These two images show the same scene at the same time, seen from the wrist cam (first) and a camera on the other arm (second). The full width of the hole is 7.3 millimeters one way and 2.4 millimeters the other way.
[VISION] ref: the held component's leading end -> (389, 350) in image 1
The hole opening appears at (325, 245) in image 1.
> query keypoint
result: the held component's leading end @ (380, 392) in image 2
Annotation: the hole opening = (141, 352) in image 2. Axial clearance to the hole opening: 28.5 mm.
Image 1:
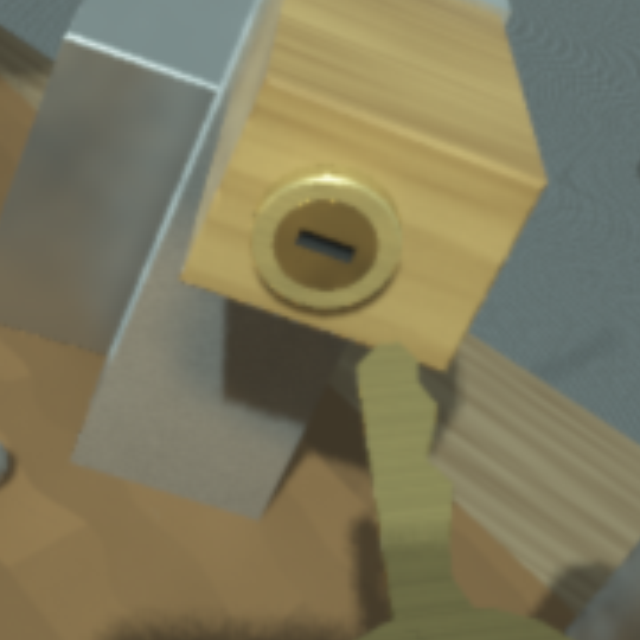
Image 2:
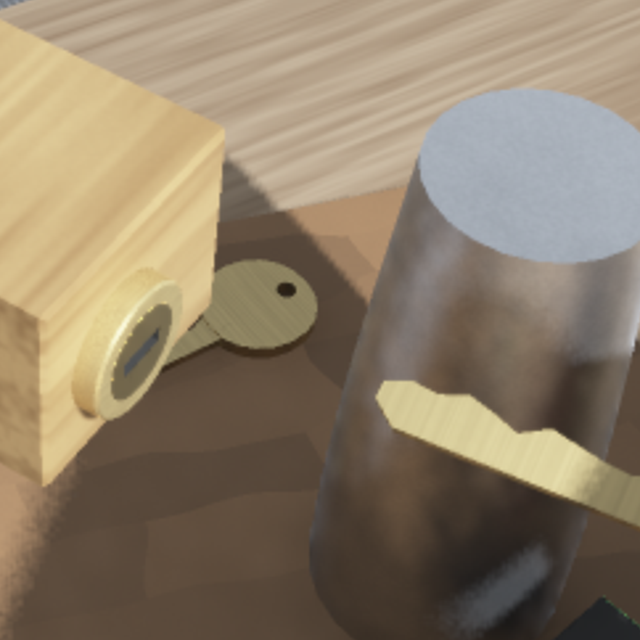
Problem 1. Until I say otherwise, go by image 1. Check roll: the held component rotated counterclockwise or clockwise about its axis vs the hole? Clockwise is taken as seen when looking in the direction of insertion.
counterclockwise
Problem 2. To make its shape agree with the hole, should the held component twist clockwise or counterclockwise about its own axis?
clockwise
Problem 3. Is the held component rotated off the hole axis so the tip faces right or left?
left
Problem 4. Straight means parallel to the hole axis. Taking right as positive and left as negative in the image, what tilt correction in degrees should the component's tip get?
6°
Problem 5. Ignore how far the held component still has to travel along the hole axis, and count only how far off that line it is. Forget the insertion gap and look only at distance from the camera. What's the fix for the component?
Move it away from the camera.
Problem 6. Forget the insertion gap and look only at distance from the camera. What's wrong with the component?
Too close to the camera.
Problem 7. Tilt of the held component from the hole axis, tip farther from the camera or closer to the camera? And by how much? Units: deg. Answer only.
closer, 1°
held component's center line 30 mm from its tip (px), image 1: (437, 607)
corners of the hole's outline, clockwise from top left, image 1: (301, 227), (357, 247), (349, 263), (293, 243)
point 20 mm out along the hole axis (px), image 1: (317, 346)
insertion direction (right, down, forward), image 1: [-0.04, -0.36, 0.93]
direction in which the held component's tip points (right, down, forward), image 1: [-0.15, -0.38, 0.91]
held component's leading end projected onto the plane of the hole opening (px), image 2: (166, 281)
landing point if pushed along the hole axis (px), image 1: (387, 204)
